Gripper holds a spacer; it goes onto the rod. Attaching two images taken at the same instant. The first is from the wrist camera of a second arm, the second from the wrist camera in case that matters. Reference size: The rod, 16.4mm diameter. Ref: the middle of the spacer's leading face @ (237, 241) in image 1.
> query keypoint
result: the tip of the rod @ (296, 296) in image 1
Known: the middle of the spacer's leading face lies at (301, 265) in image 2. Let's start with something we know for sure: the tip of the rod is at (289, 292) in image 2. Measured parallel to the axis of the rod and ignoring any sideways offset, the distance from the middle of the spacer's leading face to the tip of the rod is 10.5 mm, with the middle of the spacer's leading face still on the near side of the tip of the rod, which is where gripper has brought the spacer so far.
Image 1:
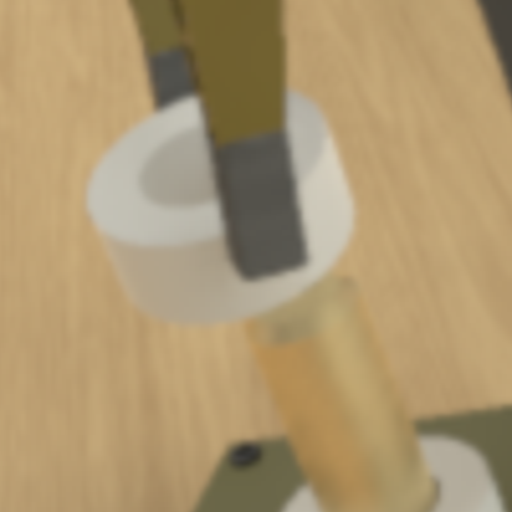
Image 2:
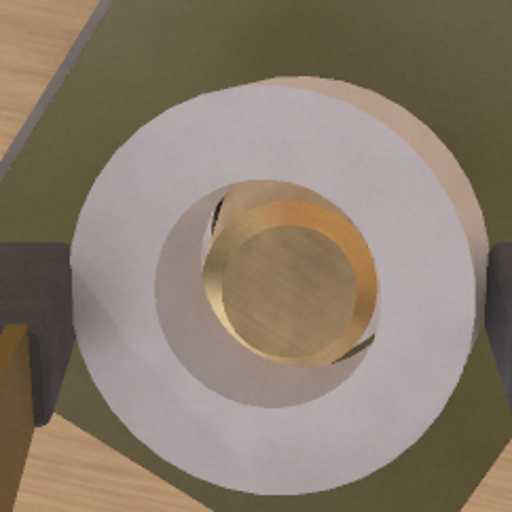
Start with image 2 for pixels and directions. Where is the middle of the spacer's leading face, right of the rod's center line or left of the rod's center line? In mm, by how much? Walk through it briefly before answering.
Leading end at (301, 265), rod at (289, 292)
Gap along the axis ≈ 10.5 mm
Pushed straight on, it lands at (300, 244)
Its miss has a component of 11.1 px right
Scale that way ≈ 10.94 px/mm
Offset = 11.1 / 10.94 = 1.0 mm
Answer: Right, 1.0 mm
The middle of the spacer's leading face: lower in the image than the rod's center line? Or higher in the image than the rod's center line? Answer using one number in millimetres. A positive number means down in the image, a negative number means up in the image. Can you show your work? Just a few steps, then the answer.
Leading end at (301, 265), rod at (289, 292)
Gap along the axis ≈ 10.5 mm
Pushed straight on, it lands at (300, 244)
Its miss has a component of 47.1 px up in the image
Scale that way ≈ 10.77 px/mm
Offset = 47.1 / 10.77 = 4.4 mm
Answer: -4.4
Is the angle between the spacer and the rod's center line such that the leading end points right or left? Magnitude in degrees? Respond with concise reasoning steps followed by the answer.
Leading end at (301, 265)
10 mm back along its center line: (276, 286)
If it were straight, that would be at (303, 287)
The difference has a component of 27.3 px left
At about 12.84 px/mm, that's 27.3 / 12.84 = 2.1 mm
Its tail end leans asin(2.1 / 10) = 12° that way, so its leading end points right
Answer: Right, 12 degrees
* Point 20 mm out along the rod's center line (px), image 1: (244, 168)
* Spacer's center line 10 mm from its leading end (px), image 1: (213, 183)
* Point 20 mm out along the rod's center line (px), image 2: (290, 340)
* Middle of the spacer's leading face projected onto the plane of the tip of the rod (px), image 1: (264, 308)
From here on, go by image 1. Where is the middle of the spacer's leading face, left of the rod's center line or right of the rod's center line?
Left
